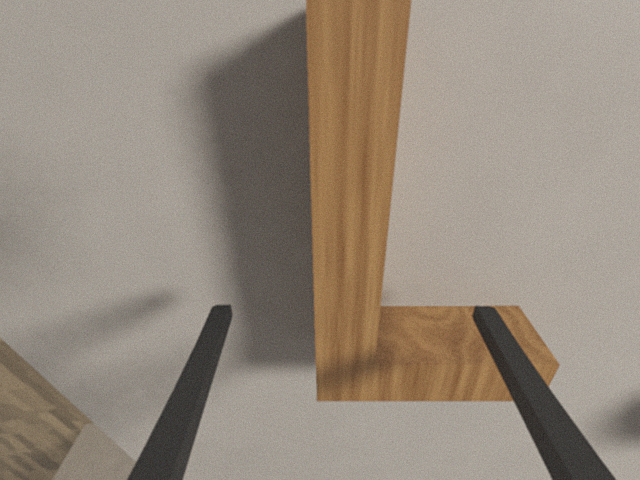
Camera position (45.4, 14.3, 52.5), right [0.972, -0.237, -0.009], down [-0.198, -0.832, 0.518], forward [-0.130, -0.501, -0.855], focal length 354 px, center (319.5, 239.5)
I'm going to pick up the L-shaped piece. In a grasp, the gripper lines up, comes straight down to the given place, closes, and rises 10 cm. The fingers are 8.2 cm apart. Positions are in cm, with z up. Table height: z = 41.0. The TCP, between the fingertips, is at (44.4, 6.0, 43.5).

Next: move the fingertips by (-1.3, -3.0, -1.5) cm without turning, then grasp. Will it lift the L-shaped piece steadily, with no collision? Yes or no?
No

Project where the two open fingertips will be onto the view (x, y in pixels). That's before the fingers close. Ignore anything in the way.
(237, 341) and (431, 342)

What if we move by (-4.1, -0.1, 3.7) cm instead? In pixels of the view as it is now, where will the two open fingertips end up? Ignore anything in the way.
(57, 435) and (364, 438)

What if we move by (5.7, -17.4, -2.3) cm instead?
(426, 474) and (559, 475)
